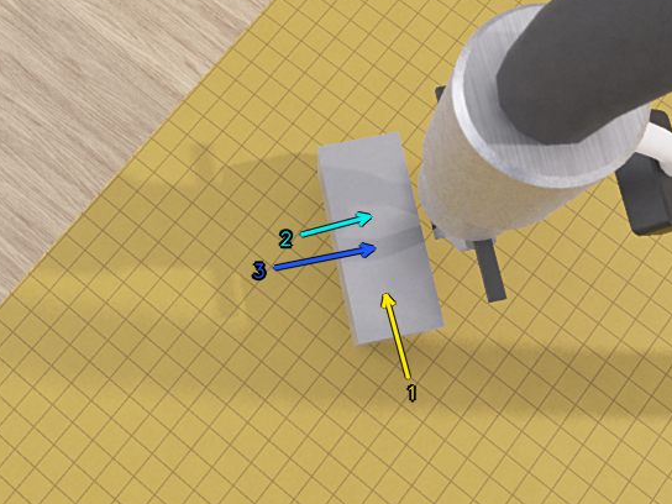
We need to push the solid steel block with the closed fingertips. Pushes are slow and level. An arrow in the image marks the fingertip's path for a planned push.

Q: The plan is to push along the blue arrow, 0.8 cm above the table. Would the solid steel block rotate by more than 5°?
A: No.
